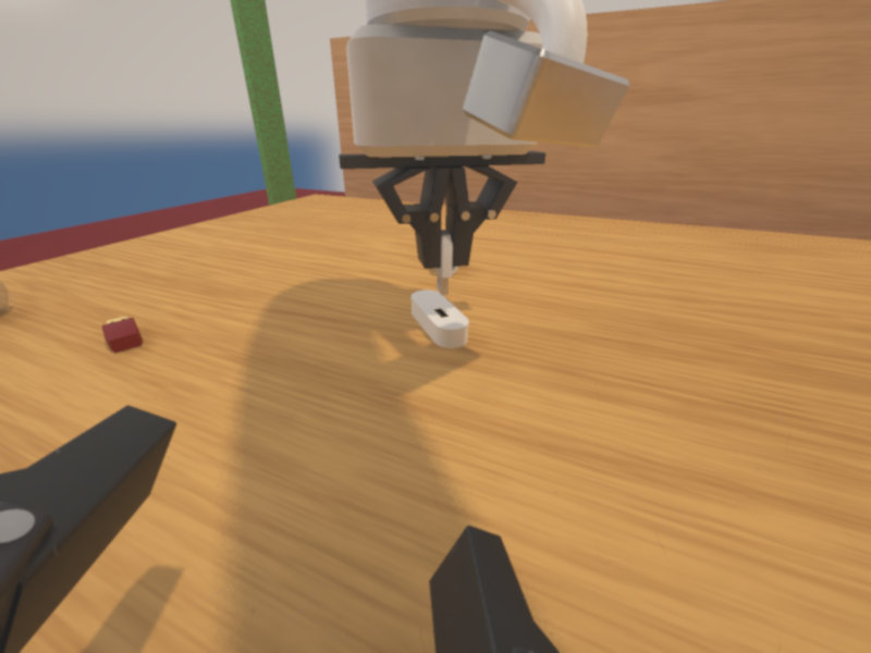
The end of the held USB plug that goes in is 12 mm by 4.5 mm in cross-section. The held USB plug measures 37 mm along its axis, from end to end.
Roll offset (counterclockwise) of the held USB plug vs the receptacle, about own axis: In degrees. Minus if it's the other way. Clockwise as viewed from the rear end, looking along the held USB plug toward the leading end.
-9
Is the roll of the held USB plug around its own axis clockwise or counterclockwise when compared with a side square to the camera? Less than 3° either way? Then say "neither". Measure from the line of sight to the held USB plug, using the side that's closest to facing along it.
counterclockwise
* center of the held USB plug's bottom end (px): [442, 291]
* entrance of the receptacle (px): [441, 312]
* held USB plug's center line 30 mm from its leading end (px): [443, 244]
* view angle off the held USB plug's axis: 67°
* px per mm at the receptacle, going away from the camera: 0.7
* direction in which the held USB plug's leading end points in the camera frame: [0.00, 0.88, 0.47]
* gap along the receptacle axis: 15.4 mm
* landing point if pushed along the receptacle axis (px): [442, 313]
